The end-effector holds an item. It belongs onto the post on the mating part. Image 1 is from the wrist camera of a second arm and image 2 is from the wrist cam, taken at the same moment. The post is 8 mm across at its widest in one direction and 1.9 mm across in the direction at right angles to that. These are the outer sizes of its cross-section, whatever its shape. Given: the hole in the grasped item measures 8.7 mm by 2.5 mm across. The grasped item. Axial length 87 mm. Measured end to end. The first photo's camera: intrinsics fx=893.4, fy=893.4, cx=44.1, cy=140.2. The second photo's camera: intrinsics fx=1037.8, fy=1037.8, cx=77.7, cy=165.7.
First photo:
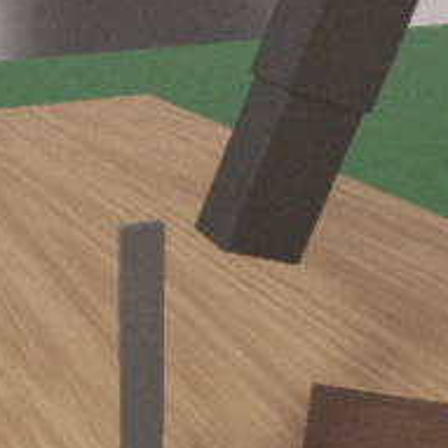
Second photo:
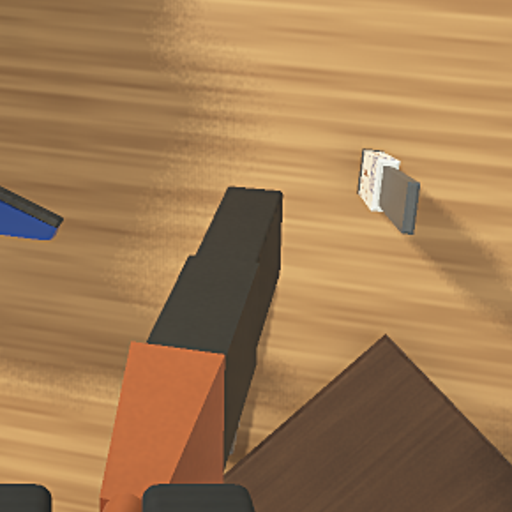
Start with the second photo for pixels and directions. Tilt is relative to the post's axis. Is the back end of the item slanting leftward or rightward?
It slants leftward.
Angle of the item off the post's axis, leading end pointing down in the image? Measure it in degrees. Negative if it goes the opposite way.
-19.1
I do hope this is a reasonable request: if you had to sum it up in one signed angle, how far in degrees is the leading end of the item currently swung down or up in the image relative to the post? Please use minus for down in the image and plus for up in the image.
+19.1°
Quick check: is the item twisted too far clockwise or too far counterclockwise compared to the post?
counterclockwise
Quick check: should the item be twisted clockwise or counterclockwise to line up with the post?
clockwise
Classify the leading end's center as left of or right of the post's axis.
left
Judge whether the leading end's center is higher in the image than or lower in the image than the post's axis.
lower
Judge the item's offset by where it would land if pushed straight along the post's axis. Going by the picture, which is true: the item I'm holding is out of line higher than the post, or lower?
lower
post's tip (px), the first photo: (141, 222)
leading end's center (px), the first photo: (245, 247)
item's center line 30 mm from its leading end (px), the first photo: (323, 58)
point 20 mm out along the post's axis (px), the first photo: (141, 109)
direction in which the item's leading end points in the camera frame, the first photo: [-0.32, 0.92, 0.21]
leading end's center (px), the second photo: (254, 231)
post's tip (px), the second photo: (411, 208)
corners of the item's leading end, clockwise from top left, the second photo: (227, 185), (283, 190), (280, 276), (226, 269)
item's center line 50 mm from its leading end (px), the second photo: (180, 421)
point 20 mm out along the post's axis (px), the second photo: (427, 222)
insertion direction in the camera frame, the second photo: [0.21, -0.05, 0.98]
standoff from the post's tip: 3 mm
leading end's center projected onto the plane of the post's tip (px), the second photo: (254, 228)
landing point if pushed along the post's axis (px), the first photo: (245, 264)
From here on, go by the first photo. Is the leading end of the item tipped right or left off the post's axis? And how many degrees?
left, 19.9 deg
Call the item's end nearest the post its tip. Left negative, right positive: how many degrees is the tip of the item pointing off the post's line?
-19.9°
